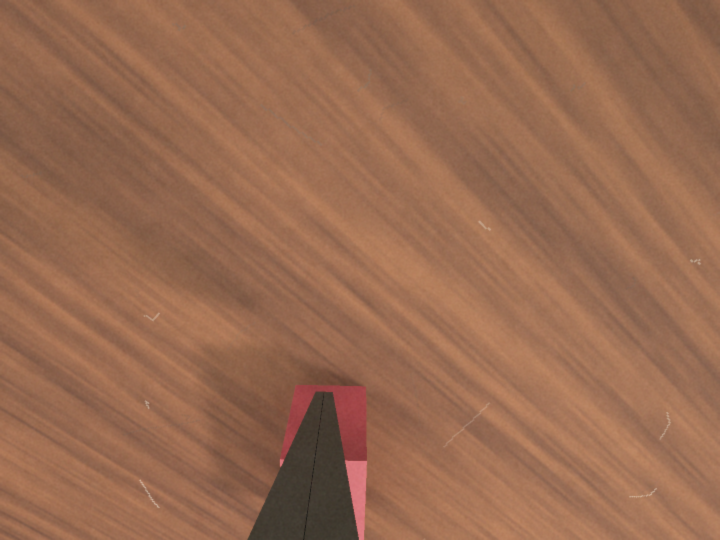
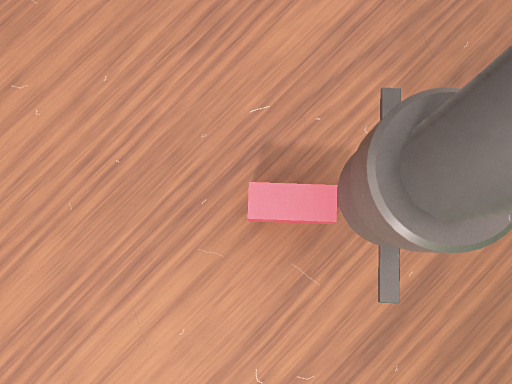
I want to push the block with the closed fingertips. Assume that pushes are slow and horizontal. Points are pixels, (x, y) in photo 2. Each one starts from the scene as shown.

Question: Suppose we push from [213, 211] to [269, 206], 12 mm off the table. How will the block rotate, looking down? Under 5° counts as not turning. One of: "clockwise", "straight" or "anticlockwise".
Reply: straight

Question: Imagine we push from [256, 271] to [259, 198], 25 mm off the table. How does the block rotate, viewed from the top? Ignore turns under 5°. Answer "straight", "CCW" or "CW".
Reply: CW

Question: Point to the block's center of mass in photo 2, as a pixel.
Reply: [290, 204]

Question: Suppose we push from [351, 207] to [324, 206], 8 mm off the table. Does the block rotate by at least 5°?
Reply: No

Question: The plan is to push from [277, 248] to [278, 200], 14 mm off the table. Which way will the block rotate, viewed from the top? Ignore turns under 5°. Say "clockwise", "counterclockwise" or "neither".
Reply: clockwise

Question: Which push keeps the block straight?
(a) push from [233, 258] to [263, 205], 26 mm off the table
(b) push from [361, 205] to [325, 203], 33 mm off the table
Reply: (b)

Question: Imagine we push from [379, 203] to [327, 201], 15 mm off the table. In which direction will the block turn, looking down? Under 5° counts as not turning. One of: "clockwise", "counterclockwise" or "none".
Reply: none

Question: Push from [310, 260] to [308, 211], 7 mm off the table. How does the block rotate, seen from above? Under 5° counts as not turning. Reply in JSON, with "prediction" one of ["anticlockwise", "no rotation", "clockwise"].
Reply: {"prediction": "anticlockwise"}

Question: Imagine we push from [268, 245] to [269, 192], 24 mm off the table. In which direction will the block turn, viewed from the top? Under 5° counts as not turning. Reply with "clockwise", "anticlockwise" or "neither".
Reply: clockwise

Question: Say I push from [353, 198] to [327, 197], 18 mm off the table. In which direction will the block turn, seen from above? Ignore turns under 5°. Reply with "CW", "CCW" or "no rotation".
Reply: no rotation

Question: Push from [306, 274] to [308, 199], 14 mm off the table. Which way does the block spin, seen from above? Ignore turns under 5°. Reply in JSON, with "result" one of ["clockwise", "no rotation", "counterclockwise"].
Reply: {"result": "counterclockwise"}

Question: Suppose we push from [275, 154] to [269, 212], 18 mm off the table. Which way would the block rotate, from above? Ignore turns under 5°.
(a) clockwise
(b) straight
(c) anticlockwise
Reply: c

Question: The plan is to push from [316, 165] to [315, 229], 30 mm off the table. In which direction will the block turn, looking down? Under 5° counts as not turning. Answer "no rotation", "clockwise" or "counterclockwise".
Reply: clockwise

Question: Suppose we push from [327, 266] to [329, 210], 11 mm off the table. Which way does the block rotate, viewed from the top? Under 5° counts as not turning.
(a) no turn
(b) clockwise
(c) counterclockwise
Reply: c
